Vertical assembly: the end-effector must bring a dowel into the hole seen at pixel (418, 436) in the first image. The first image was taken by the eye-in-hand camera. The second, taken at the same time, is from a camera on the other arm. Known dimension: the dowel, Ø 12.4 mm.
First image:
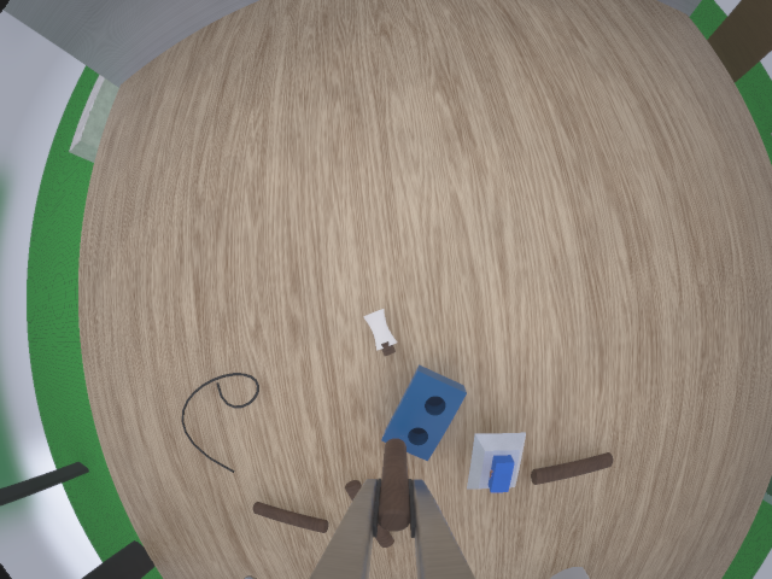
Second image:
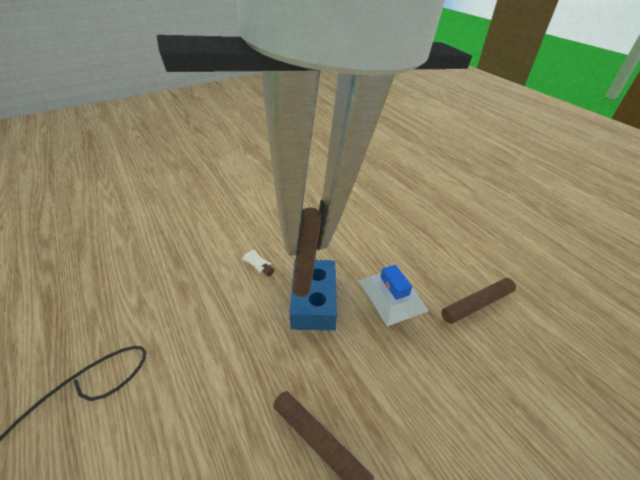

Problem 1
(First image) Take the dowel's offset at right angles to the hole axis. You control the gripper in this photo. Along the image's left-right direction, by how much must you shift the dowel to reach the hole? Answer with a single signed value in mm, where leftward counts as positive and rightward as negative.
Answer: -12 mm
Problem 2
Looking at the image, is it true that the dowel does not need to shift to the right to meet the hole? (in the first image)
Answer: No
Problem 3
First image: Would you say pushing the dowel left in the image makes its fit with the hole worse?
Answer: Yes
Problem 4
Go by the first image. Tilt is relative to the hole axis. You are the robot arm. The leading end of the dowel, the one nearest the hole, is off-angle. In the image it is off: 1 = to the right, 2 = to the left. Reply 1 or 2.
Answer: 2
